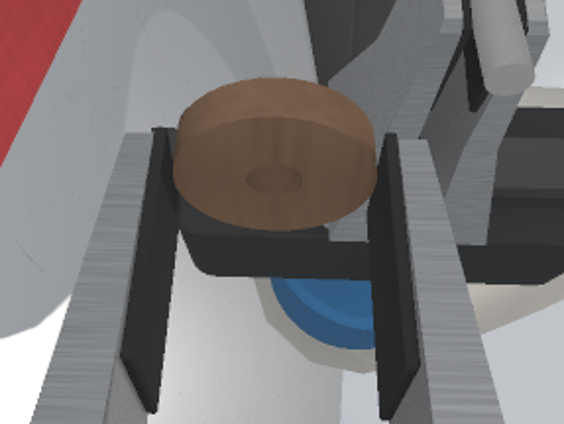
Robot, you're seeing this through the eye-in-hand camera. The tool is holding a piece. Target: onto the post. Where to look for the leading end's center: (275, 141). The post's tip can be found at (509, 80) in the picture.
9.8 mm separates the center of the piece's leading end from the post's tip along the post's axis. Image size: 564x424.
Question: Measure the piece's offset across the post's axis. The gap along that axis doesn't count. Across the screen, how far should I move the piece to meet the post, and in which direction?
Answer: 30.7 mm to the right
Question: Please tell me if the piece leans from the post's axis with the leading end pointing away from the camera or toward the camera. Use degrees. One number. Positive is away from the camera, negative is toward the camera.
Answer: 0.0
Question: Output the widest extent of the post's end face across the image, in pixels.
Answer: 52
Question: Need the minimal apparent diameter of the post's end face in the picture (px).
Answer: 31
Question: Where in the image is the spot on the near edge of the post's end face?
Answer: (511, 63)
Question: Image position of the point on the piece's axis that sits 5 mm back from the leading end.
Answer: (274, 173)
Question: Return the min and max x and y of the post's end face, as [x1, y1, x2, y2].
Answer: [484, 63, 535, 95]
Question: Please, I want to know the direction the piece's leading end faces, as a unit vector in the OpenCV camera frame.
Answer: [0.03, -0.81, 0.59]
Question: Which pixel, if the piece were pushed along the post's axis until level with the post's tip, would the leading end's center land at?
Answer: (276, 83)
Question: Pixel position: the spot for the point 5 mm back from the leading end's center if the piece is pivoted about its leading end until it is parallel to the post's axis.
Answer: (274, 173)
